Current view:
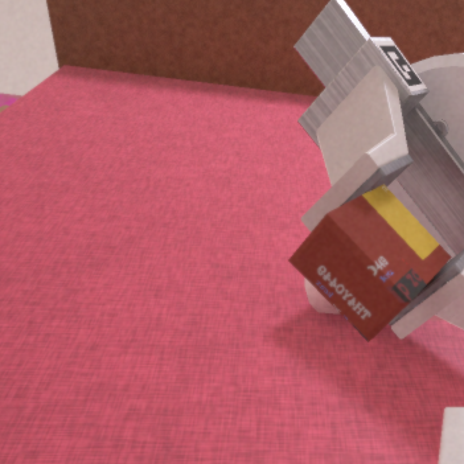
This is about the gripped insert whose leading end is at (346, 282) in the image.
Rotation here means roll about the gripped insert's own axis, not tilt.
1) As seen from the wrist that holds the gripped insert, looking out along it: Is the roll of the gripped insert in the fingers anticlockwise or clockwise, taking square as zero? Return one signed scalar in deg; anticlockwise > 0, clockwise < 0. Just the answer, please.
-5

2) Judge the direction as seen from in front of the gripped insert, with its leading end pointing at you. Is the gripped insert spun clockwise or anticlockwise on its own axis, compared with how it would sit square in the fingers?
anticlockwise
